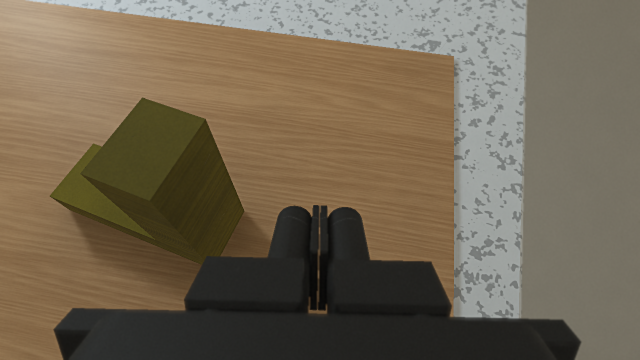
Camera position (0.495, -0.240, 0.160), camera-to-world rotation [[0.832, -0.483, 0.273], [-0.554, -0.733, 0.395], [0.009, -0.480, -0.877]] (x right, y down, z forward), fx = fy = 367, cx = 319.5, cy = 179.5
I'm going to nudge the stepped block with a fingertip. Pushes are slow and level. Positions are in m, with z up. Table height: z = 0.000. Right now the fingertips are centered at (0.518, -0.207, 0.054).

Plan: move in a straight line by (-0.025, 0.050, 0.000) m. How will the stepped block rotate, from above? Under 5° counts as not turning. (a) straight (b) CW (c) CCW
c

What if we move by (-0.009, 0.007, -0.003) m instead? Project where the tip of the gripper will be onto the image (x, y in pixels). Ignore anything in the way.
(282, 232)

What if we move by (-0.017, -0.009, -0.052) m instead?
(296, 314)
